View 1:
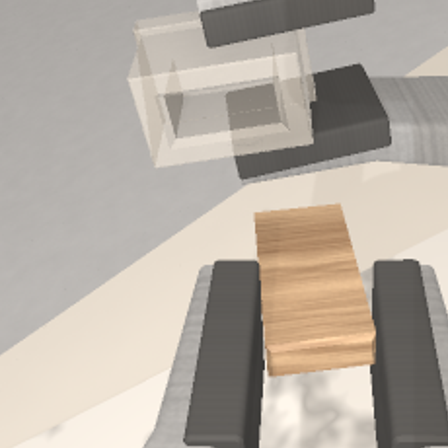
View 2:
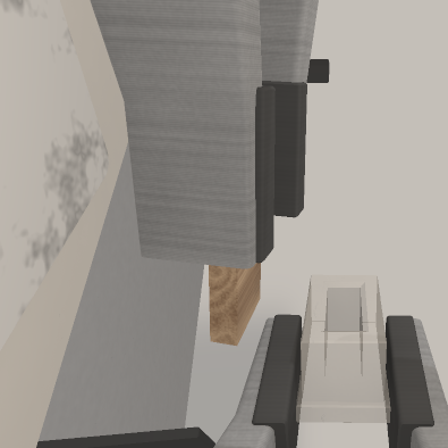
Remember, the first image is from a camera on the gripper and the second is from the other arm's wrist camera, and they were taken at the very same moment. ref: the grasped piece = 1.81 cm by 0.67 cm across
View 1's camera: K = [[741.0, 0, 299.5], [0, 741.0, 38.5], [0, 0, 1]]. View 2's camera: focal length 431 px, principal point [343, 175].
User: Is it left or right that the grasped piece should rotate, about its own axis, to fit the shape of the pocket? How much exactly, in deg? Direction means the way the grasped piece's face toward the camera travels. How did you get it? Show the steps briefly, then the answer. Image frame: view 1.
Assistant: Across its tip, its midline runs from [258, 223] to [336, 215]
Matched to the pocket, that would run from [259, 227] to [336, 211]
So it's rolled about 6° right
Final answer: 6 degrees left
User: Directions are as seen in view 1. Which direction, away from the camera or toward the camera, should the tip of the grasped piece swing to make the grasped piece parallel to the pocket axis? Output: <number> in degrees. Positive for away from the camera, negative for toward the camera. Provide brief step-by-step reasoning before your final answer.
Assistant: Tip at [297, 219]
30 mm back along its center line: [315, 320]
If it were straight, that would be at [304, 334]
The difference has a component of 12.8 px toward the camera
At about 4.12 px/mm, that's 12.8 / 4.12 = 3.1 mm
Its rear end leans asin(3.1 / 30) = 6° that way, so its tip points away from the camera
Final answer: -6
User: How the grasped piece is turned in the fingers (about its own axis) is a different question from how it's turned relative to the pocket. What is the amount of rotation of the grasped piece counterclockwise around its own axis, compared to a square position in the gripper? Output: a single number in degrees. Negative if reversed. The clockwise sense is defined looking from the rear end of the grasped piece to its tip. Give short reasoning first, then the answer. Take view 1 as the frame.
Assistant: Across its tip, its midline runs from [258, 223] to [336, 215]
Square in the fingers, that would run from [258, 222] to [336, 216]
So it's rolled about 2° counterclockwise
Final answer: +2
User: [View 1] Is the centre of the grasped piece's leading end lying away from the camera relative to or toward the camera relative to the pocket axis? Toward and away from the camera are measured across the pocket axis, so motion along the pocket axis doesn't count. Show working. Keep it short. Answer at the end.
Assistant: View 1: tip at [297, 219], pocket at [223, 113]
View 2: tip at [236, 321], pocket at [343, 303]
Let g be the gap along the axis, d the offset away from view 1's camera, and s the offset to the right in view 1
s ≈ 15.3 mm
In view 1 it looks 20.7 mm out along the axis: 0.54 g + 0.84 d - 0.08 s = 20.7
In view 2 it looks -4.6 mm out along the axis: 0.83 g + 0.1 d - 0.54 s = -4.6
Solving: g = 1.4 mm, d = 25.2 mm
Final answer: Away
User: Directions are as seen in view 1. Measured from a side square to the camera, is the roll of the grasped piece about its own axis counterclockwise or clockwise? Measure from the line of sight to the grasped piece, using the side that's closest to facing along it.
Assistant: Clockwise
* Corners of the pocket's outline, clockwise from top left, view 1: [163, 100], [272, 83], [281, 126], [175, 142]
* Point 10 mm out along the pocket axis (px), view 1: [220, 143]
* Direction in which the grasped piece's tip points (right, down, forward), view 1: [-0.11, -0.36, 0.93]
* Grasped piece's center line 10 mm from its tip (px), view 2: [237, 289]
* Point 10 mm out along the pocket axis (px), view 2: [344, 272]
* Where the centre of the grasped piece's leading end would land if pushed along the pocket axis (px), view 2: [237, 325]
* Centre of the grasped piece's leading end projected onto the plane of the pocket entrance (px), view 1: [297, 215]
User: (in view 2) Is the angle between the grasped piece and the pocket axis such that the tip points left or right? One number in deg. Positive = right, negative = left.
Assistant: -4
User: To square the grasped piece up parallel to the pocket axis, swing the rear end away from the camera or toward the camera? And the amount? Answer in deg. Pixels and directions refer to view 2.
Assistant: 5 degrees away
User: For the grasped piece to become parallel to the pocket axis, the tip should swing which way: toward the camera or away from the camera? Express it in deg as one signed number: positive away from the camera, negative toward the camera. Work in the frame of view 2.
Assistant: -5
